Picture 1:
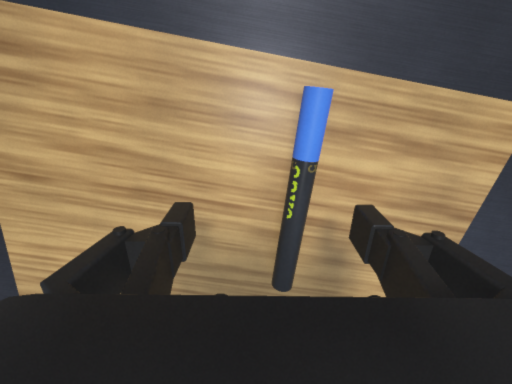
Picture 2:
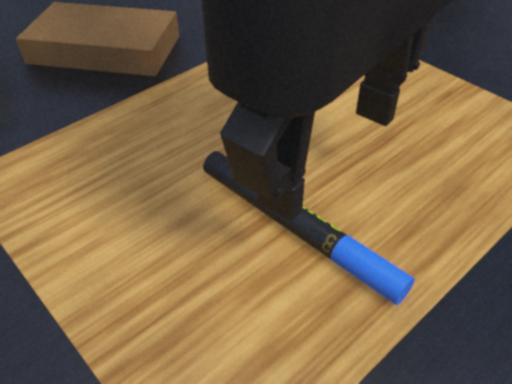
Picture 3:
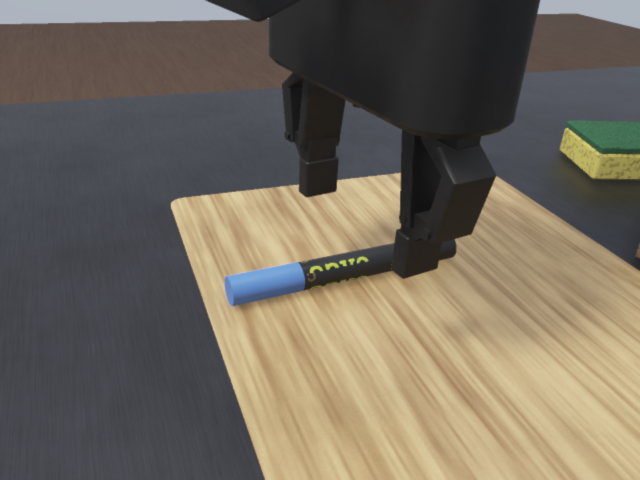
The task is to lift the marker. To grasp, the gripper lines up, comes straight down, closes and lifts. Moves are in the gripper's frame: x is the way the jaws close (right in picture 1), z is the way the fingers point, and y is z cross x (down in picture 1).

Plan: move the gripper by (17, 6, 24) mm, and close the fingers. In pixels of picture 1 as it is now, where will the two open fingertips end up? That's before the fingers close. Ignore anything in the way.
(232, 209) and (362, 211)

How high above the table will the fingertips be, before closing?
21 mm

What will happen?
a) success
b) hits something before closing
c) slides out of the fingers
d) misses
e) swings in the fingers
d

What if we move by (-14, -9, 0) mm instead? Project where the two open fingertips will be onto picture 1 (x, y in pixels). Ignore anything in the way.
(164, 202) and (325, 205)

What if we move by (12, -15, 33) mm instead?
(225, 171) and (356, 173)

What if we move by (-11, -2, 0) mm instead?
(172, 216) and (330, 218)

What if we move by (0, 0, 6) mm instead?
(197, 214) and (347, 216)

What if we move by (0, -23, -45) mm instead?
(156, 226) and (414, 230)

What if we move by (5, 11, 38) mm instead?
(216, 206) and (336, 207)

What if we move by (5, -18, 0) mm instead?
(202, 186) and (367, 188)
